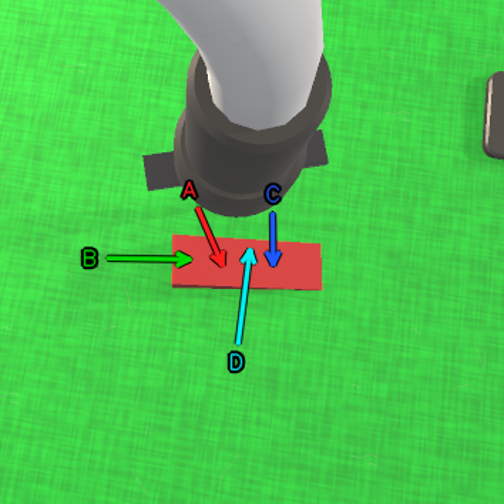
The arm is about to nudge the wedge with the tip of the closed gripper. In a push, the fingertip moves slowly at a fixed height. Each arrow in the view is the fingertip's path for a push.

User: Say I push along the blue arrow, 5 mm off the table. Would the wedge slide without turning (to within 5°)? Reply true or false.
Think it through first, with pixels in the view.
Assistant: The push goes from (272, 213) to (273, 264).
In the view, it goes mostly down.
The center of mass is at (227, 263).
The push's line passes right of the center of mass.
Pushing down, right of the center of mass, turns it clockwise.
Answer: false
